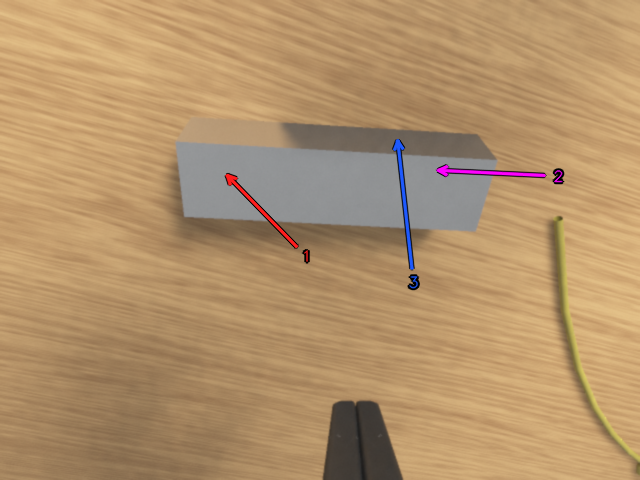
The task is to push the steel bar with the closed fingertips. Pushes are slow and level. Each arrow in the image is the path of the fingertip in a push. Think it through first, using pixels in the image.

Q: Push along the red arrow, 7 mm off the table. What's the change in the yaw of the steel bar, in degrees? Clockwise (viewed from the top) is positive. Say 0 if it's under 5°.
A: Center of mass: (334, 174)
Path: (296, 246) to (227, 175)
Looking along the push, its line passes 41 mm left of the center of mass.
Pushing on the left turns it clockwise.
Answer: 13
